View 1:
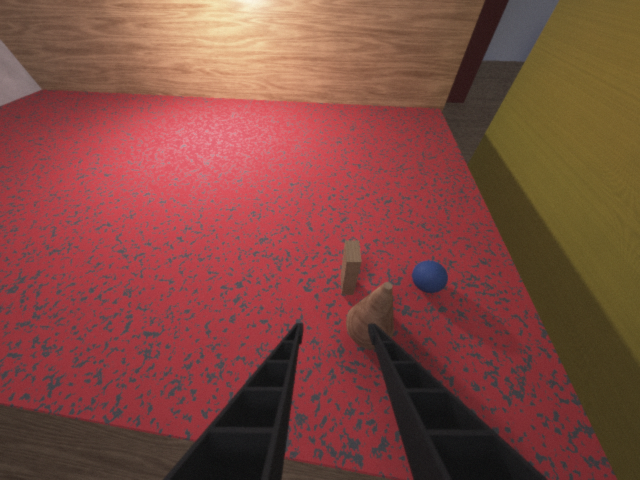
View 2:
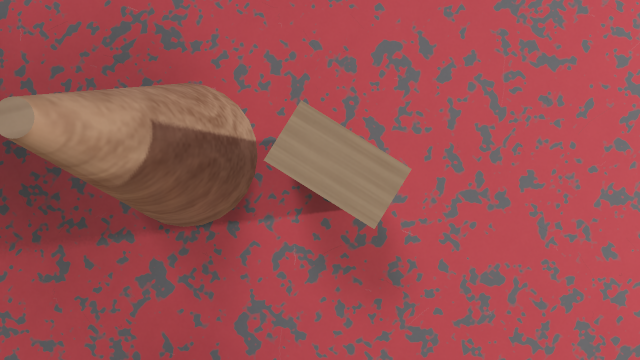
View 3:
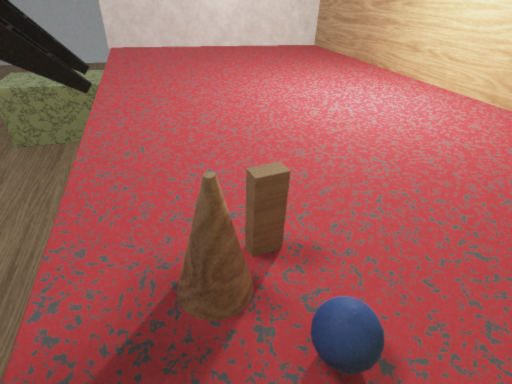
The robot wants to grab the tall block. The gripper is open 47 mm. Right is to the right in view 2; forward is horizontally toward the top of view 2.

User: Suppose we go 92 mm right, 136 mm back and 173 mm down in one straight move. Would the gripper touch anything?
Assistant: Yes
